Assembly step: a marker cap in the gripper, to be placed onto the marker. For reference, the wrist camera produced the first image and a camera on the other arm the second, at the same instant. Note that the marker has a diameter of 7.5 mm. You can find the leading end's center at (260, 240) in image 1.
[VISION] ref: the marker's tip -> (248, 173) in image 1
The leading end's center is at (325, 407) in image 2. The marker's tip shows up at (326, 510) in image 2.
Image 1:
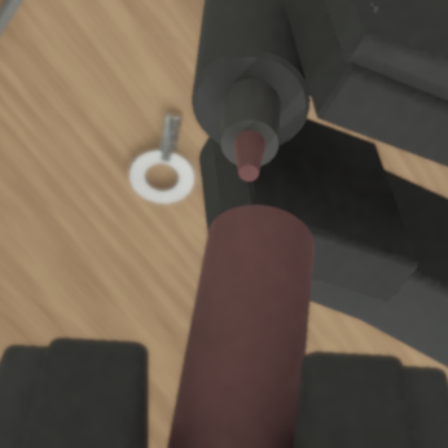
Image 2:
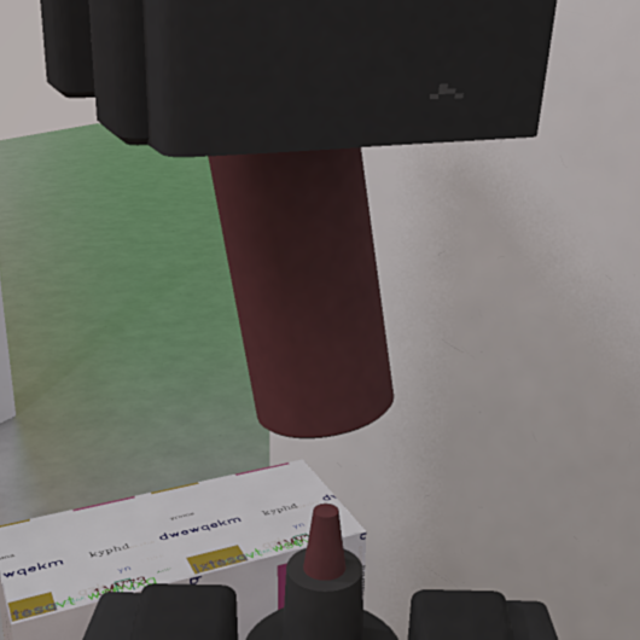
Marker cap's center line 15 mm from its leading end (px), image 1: (244, 361)
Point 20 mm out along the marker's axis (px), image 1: (244, 295)
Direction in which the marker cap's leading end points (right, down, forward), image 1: [0.12, -0.63, 0.77]
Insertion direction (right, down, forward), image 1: [0.03, -0.52, 0.86]
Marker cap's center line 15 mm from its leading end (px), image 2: (297, 228)
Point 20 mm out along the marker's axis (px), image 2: (331, 291)
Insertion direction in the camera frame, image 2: [-0.03, 0.94, 0.35]
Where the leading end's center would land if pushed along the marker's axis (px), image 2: (323, 521)
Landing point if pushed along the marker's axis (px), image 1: (261, 180)

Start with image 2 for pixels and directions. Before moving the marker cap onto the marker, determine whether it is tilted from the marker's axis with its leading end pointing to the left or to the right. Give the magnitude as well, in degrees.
9 degrees right

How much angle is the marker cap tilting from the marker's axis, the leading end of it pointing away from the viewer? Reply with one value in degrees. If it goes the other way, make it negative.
-1

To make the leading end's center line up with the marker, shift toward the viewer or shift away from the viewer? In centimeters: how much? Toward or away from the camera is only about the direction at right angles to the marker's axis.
0.17 cm away

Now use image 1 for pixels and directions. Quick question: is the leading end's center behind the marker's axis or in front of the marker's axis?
Behind
